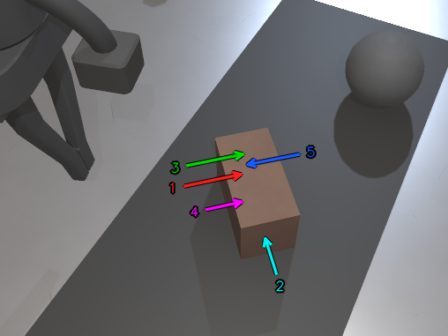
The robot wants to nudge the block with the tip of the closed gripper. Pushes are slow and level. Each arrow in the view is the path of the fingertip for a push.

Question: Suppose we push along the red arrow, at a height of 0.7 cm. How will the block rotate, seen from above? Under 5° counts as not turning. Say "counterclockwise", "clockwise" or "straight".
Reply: clockwise
